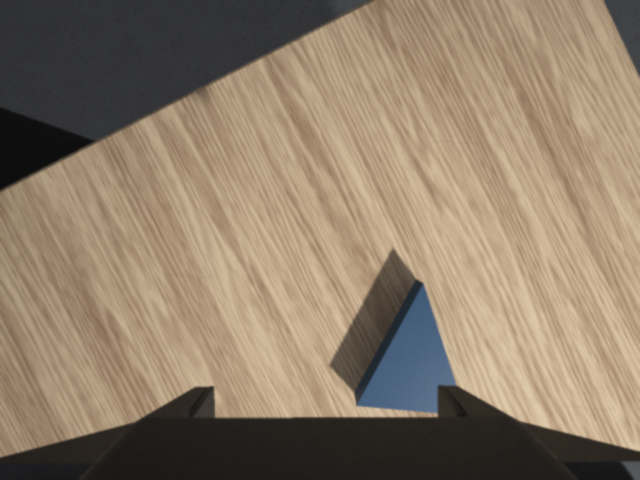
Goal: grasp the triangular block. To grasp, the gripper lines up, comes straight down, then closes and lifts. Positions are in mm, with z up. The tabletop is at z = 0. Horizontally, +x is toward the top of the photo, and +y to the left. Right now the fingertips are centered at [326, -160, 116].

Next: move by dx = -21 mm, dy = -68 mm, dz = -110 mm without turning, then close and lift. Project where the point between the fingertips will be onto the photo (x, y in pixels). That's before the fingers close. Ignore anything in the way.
[450, 361]

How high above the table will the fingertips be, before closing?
7 mm

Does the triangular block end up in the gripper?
No.

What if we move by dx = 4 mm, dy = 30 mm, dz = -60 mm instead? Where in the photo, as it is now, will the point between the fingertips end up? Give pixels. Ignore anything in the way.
[255, 337]
